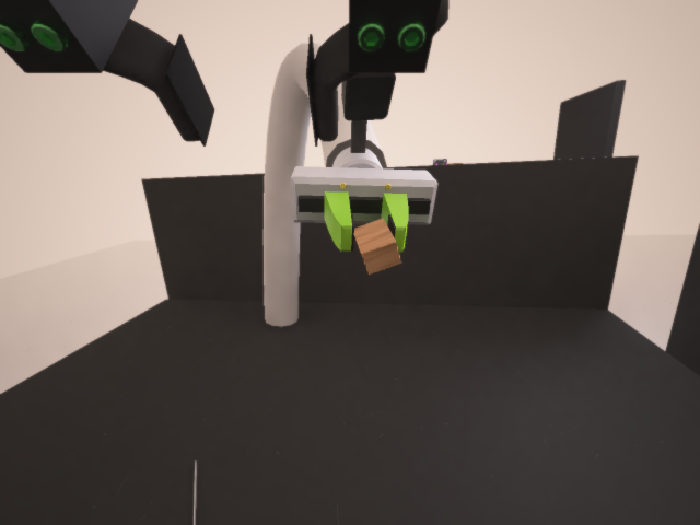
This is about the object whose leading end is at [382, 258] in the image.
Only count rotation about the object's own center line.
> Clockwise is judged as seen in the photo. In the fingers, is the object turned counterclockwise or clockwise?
Counterclockwise
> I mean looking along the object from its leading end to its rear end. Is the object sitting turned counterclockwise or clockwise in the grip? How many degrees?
Counterclockwise, 20 degrees
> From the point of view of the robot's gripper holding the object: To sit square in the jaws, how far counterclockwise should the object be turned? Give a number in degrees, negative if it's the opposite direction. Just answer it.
20
